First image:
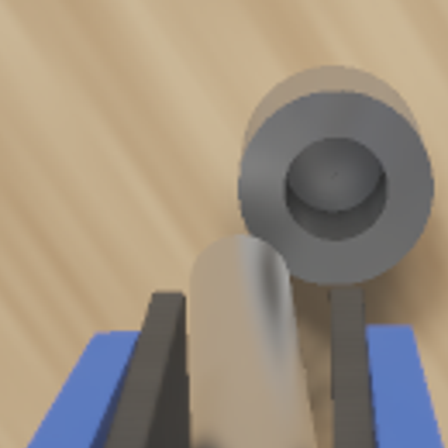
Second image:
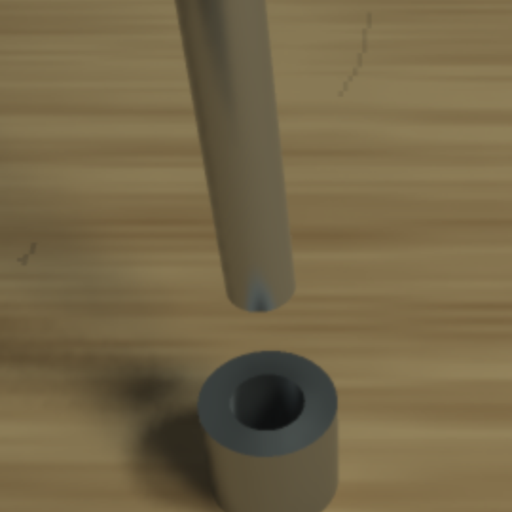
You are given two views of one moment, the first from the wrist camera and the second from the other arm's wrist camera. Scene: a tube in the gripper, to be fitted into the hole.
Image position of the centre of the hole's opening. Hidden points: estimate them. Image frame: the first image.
(335, 189)

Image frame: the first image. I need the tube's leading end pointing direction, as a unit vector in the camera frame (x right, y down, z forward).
[-0.05, -0.37, 0.93]

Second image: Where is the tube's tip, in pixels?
(260, 286)

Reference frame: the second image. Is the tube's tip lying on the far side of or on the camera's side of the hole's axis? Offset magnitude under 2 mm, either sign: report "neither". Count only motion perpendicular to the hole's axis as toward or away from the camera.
Far side

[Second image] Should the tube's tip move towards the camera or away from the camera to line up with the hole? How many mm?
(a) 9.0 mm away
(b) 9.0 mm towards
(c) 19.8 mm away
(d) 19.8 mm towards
b

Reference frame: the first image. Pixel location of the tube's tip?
(239, 284)

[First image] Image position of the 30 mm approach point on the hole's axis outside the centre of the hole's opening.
(346, 285)

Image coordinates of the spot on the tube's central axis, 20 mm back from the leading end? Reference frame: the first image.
(245, 365)

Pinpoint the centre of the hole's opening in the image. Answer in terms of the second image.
(267, 402)

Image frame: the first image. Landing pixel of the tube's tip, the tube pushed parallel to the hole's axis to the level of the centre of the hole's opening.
(241, 259)

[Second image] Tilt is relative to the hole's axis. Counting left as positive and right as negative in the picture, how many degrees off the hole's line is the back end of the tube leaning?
2°

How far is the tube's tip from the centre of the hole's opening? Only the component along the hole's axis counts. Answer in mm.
7.8 mm

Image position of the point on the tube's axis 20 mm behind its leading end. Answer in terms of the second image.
(237, 121)

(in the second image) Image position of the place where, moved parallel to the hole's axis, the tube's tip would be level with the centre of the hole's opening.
(265, 340)

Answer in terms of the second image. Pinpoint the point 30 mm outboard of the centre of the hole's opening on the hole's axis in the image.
(246, 162)

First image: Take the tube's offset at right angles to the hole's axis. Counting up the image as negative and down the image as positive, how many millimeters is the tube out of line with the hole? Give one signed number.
+5.4 mm

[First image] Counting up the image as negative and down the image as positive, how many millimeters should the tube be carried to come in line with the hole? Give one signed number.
-5.4 mm
